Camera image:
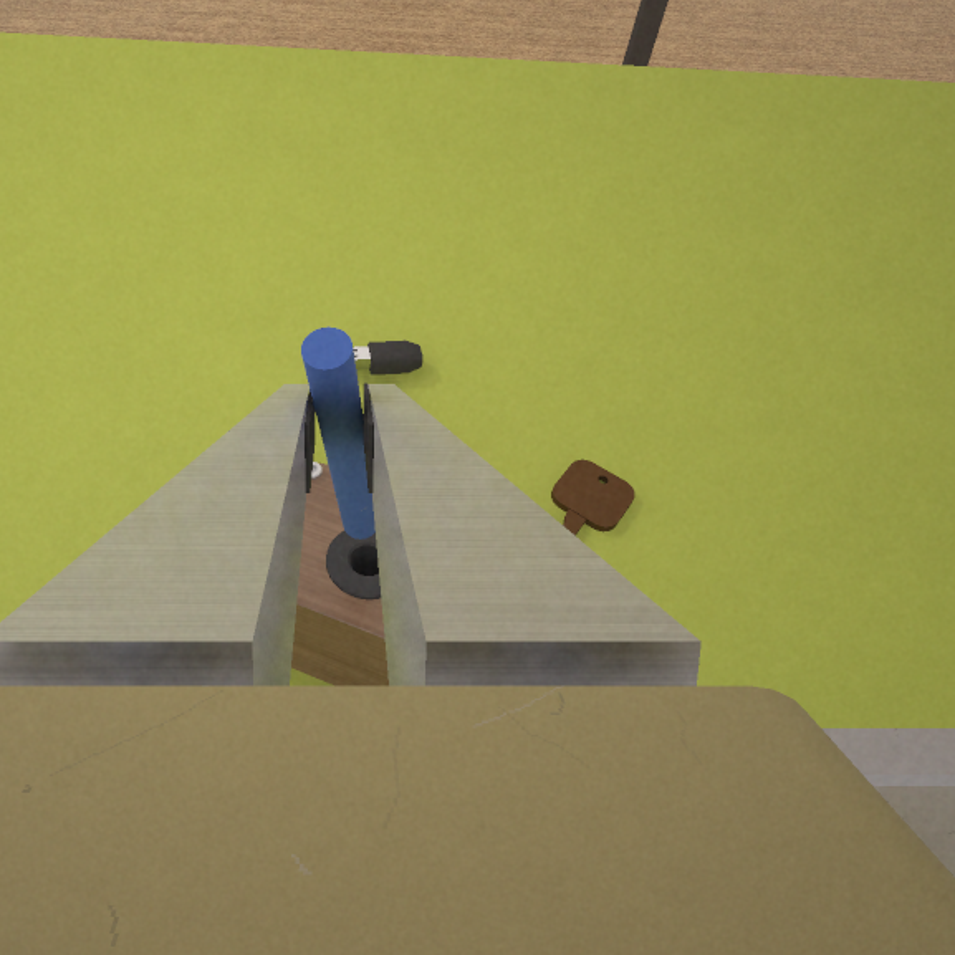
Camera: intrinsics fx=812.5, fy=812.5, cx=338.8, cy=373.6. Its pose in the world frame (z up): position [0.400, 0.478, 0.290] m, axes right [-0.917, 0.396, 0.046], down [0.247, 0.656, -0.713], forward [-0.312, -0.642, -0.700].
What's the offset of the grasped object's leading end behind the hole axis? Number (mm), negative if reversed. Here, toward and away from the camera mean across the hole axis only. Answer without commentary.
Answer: -0.6
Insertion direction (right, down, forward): [-0.05, 0.71, 0.70]
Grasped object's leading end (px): (360, 522)
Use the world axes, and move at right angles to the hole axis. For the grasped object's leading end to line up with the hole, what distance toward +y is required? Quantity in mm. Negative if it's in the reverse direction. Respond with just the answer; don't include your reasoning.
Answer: 1.1
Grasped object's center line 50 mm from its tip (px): (343, 434)
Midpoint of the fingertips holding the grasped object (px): (339, 412)
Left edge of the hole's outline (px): (349, 556)
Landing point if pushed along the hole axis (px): (356, 559)
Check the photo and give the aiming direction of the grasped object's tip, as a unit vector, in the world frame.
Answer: [-0.21, -0.13, -0.97]
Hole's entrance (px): (367, 559)
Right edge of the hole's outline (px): (385, 561)
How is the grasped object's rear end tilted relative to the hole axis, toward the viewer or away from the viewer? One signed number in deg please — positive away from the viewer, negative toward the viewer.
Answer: -13
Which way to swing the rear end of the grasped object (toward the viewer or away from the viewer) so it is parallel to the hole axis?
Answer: Away
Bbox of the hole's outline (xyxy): [349, 543, 385, 574]
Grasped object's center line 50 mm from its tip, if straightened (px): (374, 399)
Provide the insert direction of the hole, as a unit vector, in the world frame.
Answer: [0.00, 0.00, -1.00]
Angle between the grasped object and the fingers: 47 degrees
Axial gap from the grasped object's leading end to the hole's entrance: 19.0 mm
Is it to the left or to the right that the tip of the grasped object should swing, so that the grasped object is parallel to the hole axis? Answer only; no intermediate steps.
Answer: Left
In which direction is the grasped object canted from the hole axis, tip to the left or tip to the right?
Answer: Right
